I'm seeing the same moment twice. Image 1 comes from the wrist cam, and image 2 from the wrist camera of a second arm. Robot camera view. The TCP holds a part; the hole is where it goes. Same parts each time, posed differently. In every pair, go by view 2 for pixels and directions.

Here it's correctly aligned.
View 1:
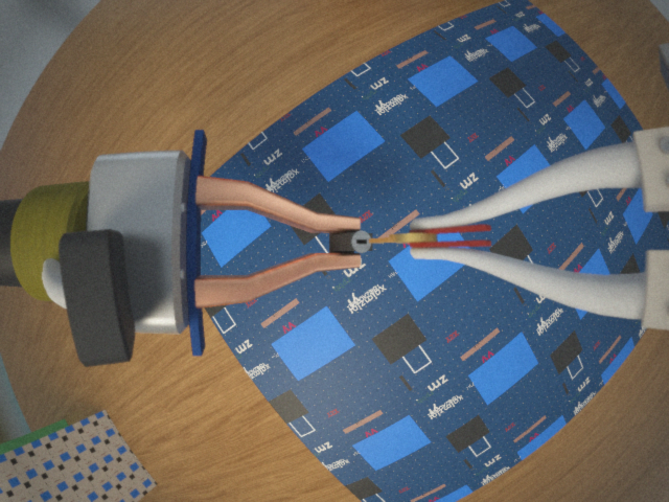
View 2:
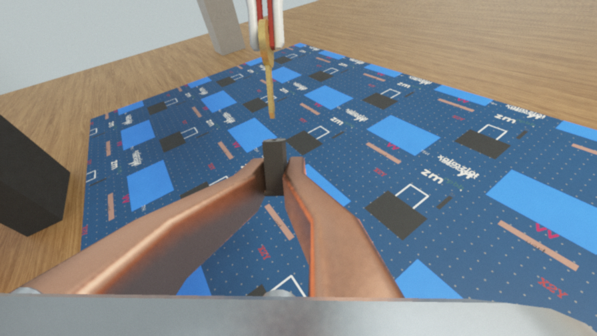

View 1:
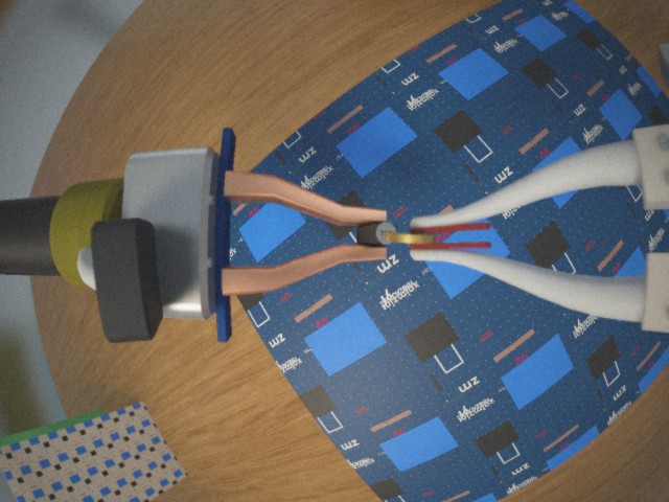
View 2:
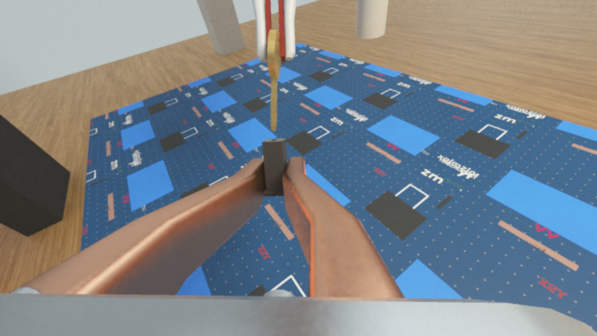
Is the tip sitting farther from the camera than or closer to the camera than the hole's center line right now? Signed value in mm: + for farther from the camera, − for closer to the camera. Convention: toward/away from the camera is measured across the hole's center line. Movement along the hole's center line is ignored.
-2.4

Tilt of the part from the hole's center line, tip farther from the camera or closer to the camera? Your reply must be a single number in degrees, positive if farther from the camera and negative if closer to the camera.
7

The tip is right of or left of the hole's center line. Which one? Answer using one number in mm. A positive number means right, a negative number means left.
0.1

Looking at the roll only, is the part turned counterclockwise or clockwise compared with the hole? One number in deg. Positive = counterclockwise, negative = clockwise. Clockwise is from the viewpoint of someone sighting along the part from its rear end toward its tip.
0
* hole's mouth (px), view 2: (274, 140)
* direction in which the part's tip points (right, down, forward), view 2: [-0.05, 0.94, 0.34]

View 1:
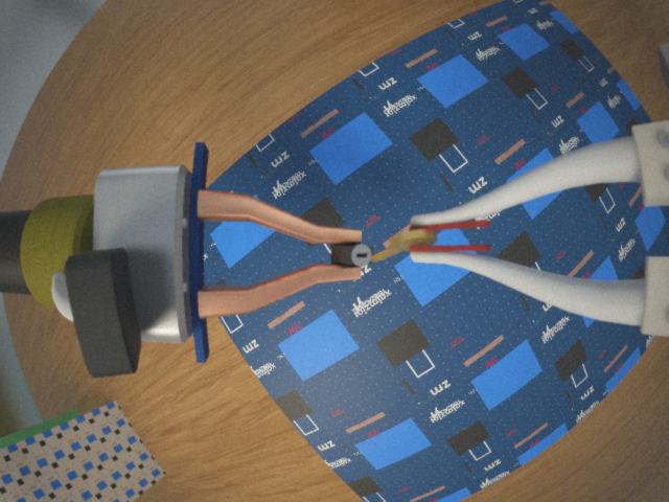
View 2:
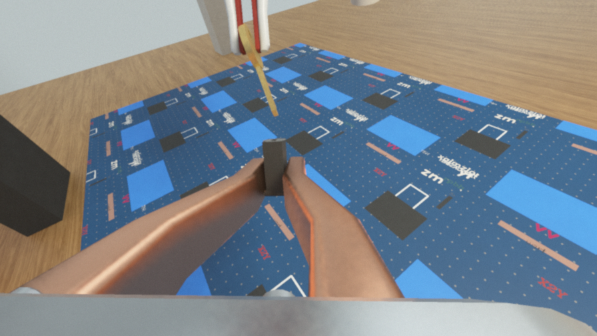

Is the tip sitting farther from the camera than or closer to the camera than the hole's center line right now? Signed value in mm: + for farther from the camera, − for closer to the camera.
1.0

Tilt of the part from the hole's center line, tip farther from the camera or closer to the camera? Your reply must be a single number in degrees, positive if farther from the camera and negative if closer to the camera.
-4

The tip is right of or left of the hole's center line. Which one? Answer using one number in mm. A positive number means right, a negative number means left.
2.1

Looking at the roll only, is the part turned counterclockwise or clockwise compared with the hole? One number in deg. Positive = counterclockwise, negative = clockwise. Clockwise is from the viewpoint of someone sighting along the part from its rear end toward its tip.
0
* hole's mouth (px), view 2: (274, 140)
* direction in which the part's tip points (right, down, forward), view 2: [0.34, 0.92, 0.18]

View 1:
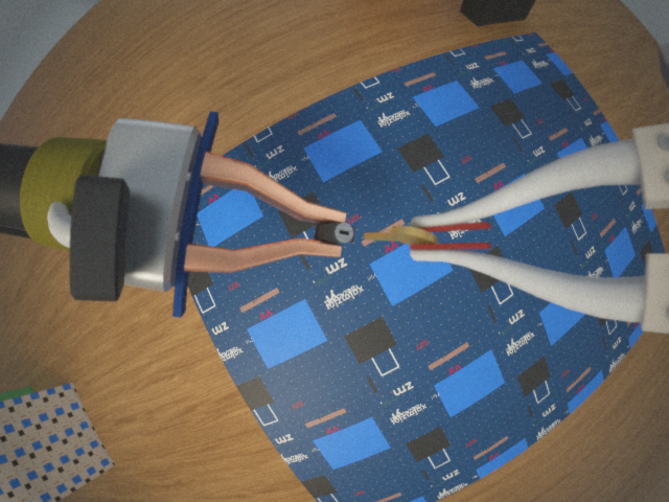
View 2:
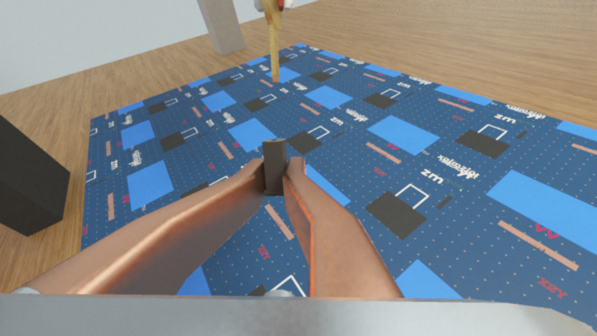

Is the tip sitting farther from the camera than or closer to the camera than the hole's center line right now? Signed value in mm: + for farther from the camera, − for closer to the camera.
-2.2

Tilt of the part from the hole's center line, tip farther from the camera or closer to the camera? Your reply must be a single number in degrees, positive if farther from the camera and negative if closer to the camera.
-5

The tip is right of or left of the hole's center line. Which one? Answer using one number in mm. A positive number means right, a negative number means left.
3.2

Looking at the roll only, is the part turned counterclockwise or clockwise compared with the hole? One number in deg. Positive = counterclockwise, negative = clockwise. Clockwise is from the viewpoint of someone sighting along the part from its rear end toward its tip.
-9
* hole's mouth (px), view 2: (274, 140)
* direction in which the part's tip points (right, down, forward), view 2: [0.03, 0.99, 0.16]

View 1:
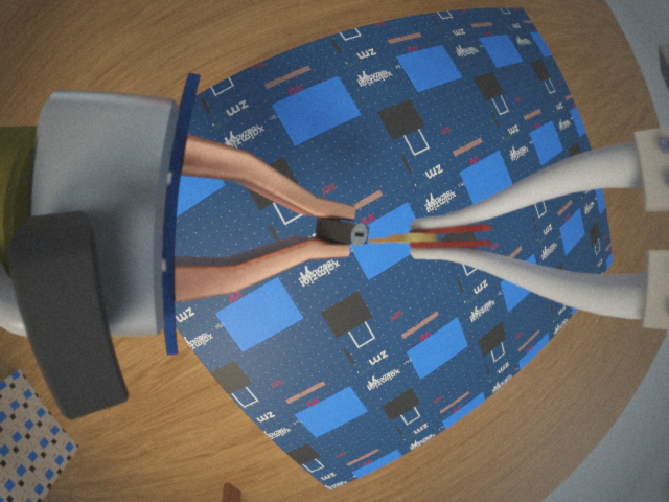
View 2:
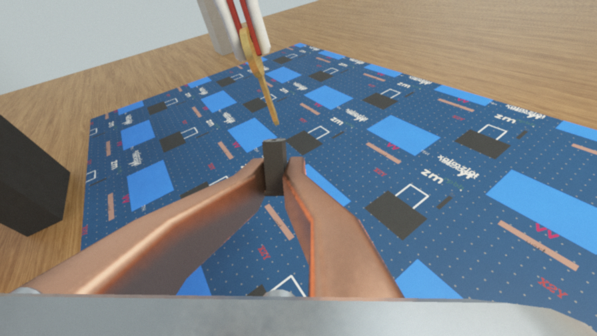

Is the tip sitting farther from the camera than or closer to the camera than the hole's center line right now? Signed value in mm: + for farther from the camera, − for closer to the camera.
1.2

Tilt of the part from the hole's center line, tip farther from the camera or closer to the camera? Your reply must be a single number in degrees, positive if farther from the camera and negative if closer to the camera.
17

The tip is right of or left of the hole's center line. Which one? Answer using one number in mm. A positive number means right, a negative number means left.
2.2
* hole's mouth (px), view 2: (274, 140)
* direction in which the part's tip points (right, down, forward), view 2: [0.27, 0.82, 0.51]
